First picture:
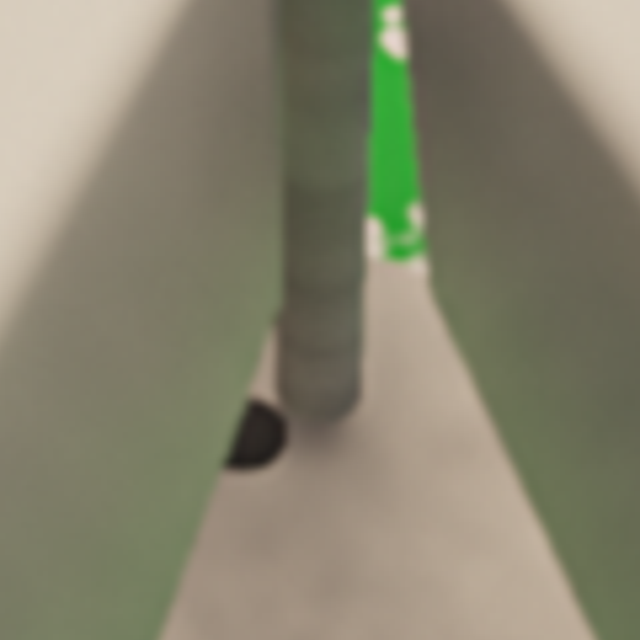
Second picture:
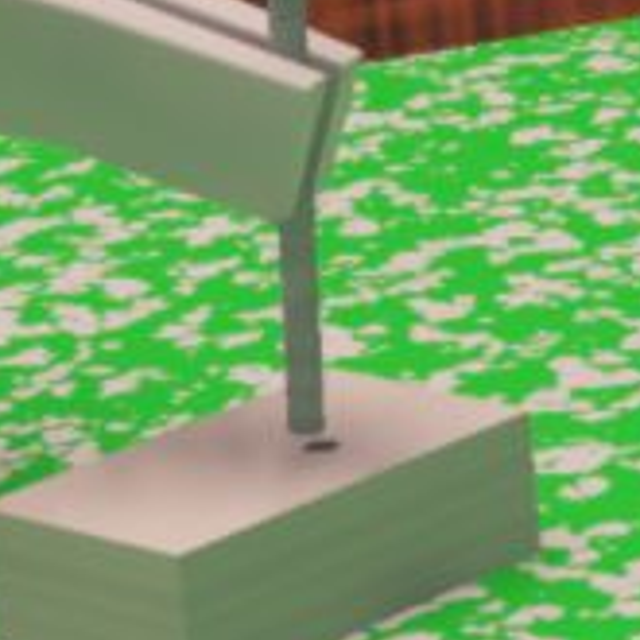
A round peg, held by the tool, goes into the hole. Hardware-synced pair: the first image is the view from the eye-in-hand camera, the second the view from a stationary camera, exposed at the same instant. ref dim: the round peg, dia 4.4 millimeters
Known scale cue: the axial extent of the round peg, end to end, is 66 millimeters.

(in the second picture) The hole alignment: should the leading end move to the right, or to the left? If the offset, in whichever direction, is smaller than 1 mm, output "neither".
right

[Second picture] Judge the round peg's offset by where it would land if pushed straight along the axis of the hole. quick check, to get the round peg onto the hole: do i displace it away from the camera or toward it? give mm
away from the camera, 3.7 mm

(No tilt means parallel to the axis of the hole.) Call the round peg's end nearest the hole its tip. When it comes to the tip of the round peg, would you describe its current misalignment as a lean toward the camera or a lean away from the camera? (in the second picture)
Away

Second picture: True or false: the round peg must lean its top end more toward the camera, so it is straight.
False

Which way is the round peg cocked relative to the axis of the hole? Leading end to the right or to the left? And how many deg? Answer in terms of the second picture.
left, 2°

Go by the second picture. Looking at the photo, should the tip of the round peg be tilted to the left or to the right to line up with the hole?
To the right.

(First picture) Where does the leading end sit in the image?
(318, 392)

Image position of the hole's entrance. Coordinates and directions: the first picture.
(244, 434)

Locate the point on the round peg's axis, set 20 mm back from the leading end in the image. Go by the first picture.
(324, 114)

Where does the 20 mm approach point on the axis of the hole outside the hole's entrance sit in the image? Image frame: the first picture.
(217, 191)

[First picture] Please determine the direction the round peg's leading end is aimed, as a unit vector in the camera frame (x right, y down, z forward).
[0.04, 0.77, 0.63]

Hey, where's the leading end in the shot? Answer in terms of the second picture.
(306, 430)

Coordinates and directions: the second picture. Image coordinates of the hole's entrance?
(321, 446)

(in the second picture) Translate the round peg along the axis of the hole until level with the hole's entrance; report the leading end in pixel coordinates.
(309, 457)

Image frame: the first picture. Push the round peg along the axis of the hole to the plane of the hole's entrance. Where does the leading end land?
(321, 429)

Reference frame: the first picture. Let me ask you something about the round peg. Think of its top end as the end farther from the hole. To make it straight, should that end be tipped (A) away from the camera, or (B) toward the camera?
B

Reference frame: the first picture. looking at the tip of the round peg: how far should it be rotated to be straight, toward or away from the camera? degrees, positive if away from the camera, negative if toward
+4°
